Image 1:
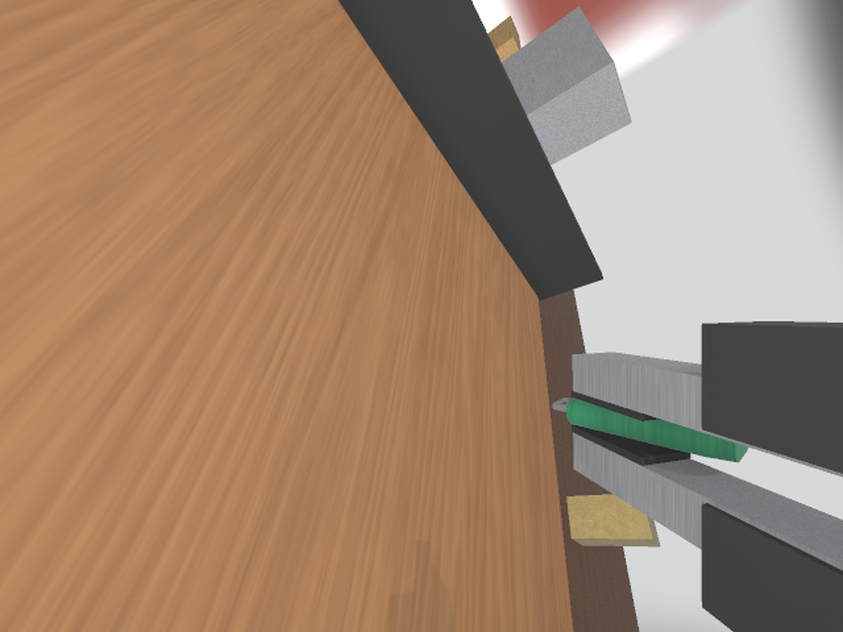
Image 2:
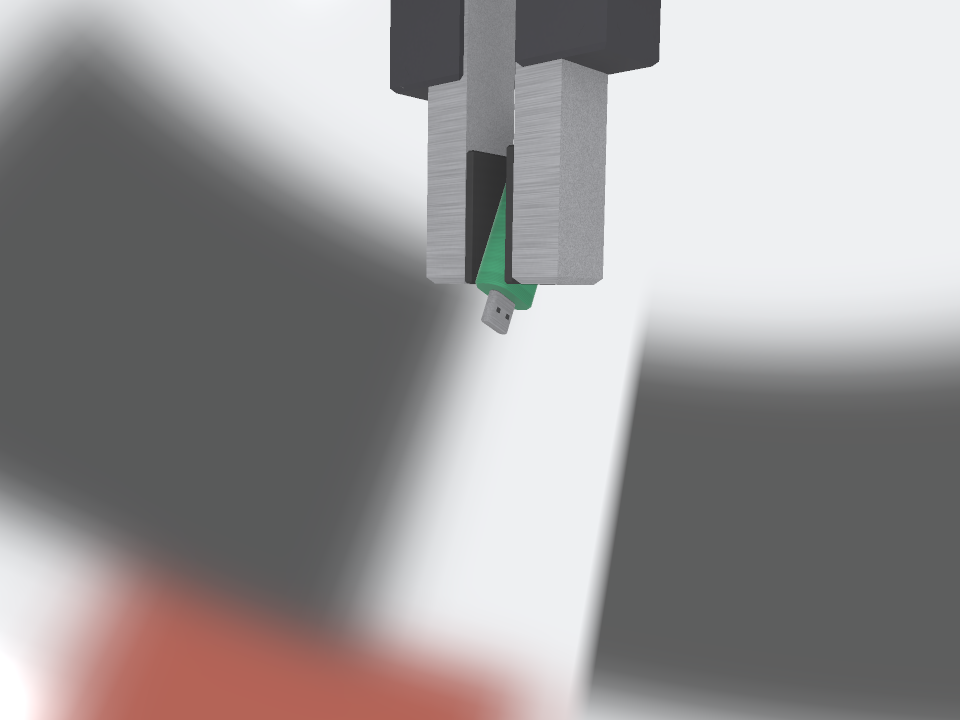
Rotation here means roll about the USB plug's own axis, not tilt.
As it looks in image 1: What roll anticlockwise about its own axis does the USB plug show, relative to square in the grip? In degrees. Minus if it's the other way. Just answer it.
6
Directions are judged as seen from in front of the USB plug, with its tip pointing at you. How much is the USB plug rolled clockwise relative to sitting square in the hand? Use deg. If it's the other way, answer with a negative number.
6
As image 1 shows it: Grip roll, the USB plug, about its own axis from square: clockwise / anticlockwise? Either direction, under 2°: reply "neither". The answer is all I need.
Anticlockwise
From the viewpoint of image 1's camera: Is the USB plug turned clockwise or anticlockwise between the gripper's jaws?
Anticlockwise
